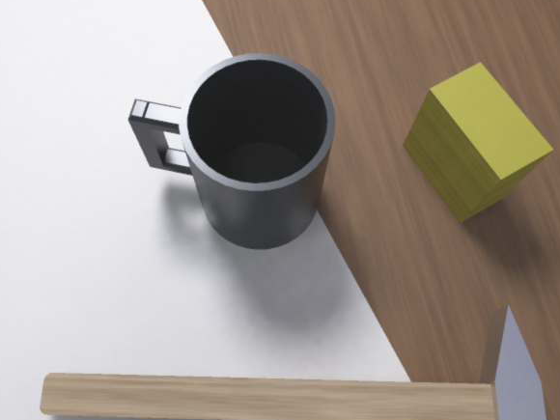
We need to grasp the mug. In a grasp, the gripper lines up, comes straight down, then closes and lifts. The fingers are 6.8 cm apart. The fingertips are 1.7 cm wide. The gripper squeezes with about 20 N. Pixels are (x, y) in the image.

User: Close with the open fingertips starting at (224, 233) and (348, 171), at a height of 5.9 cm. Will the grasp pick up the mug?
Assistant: No.
